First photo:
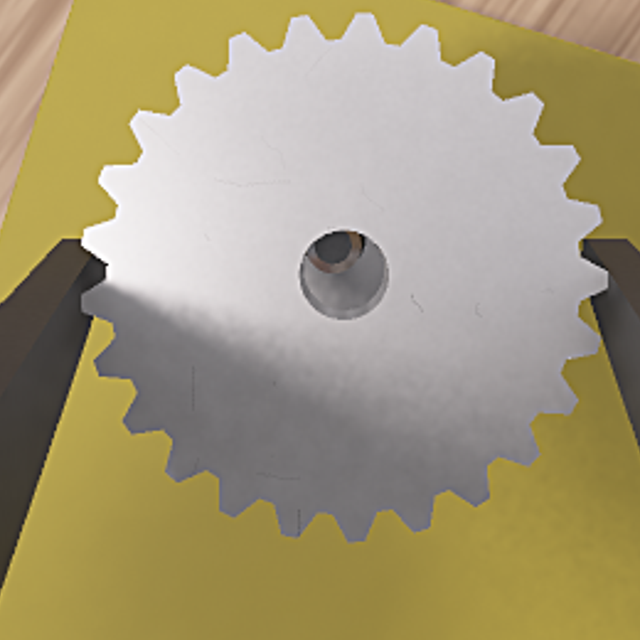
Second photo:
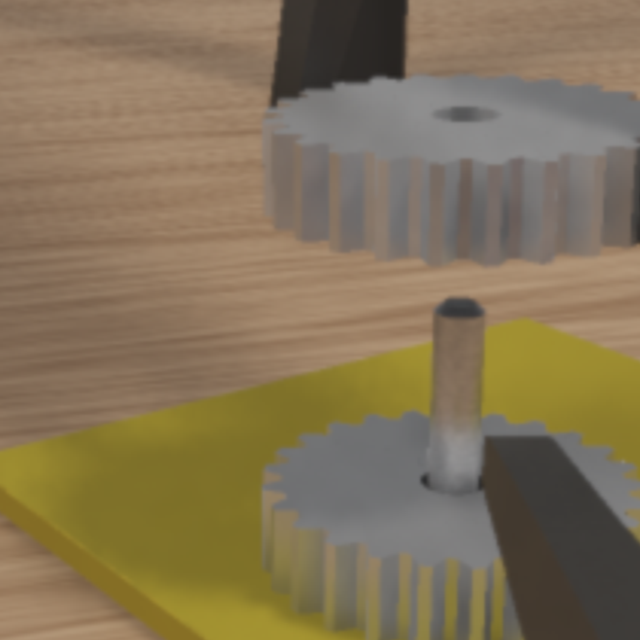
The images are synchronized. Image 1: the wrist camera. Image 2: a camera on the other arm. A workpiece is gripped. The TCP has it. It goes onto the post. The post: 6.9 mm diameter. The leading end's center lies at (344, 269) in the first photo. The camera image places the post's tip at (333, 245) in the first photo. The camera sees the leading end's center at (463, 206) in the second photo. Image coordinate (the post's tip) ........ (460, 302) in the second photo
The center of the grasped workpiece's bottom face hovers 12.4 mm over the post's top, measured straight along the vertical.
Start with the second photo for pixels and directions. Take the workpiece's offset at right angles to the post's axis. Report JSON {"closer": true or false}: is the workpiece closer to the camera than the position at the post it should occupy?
{"closer": false}

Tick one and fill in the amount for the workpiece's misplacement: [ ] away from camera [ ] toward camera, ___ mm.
Away from camera, 2.6 mm

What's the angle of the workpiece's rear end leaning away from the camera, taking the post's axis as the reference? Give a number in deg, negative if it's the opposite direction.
-1
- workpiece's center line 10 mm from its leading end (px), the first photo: (344, 273)
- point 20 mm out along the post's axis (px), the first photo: (331, 252)
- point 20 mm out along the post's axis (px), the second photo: (465, 154)
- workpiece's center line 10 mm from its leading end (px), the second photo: (465, 132)
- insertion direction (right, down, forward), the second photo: [0.02, 0.94, 0.33]
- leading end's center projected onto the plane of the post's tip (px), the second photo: (460, 296)
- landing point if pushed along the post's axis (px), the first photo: (344, 263)
